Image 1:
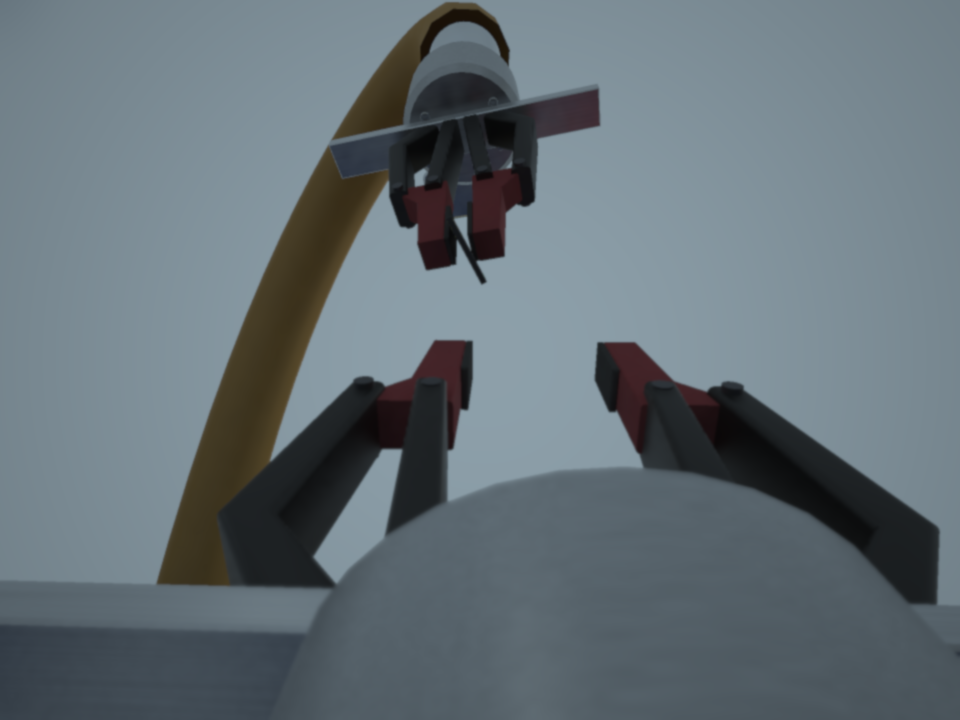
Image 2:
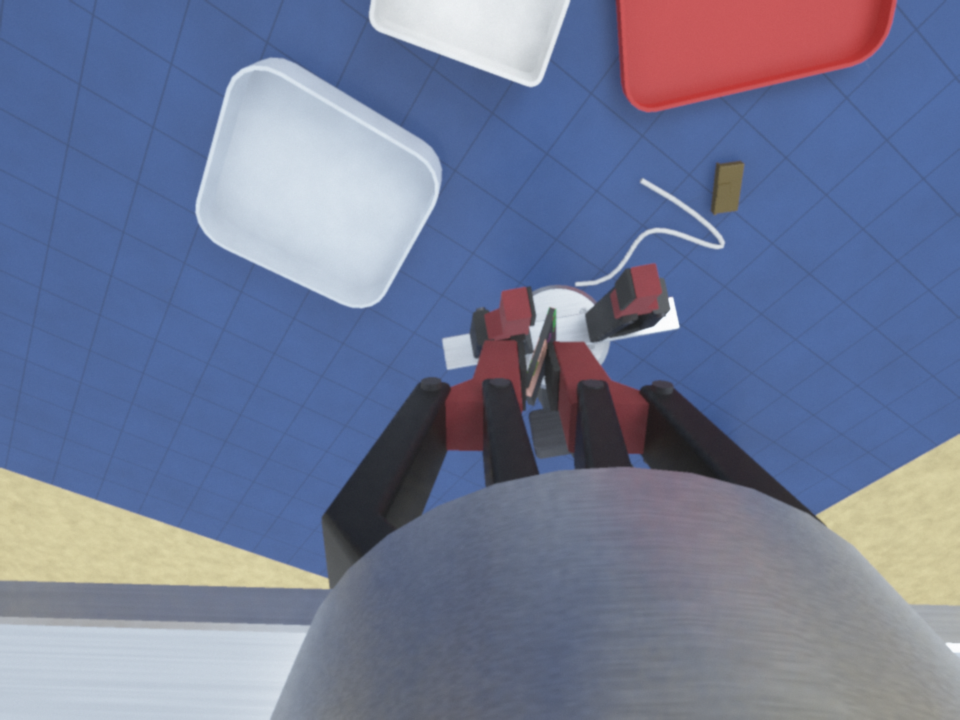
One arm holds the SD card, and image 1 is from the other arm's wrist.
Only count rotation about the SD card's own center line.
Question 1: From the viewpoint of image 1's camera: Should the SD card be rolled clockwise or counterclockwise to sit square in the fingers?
Clockwise
